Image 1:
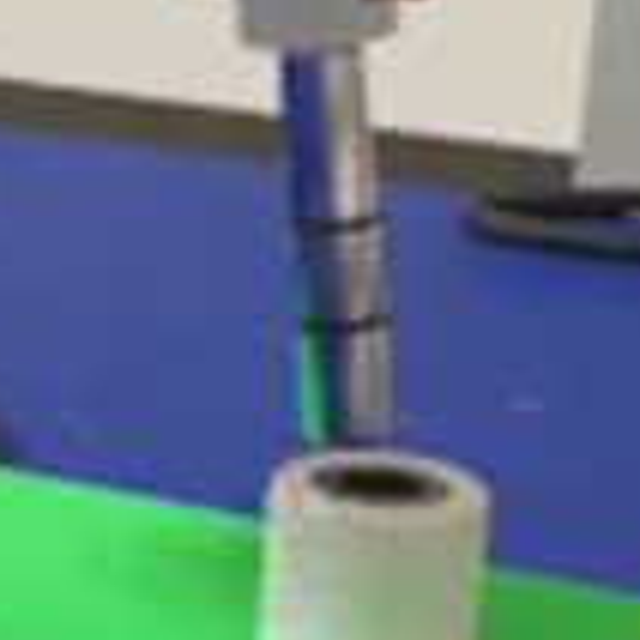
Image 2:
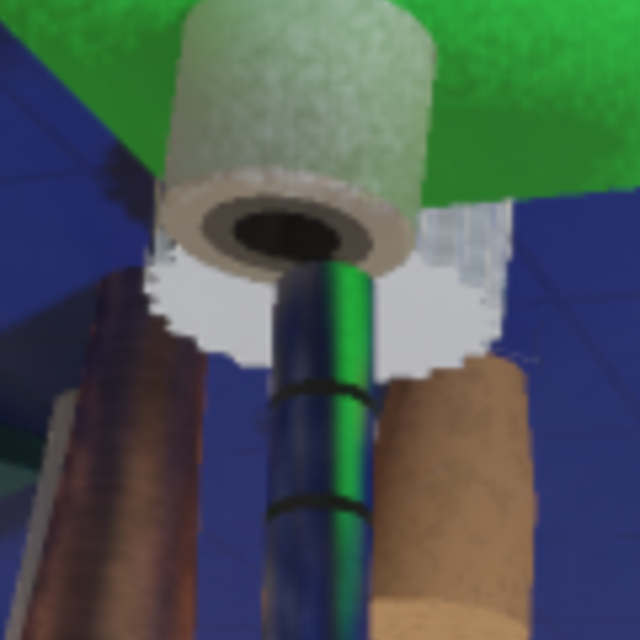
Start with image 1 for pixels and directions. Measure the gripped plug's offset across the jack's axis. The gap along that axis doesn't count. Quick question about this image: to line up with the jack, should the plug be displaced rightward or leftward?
It should be displaced rightward.
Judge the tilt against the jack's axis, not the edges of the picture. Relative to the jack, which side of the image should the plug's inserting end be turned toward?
Left
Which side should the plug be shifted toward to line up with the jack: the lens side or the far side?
the lens side
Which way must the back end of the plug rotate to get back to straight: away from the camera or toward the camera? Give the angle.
Away from the camera, 2°
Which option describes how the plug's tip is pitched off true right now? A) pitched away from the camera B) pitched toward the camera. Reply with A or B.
A
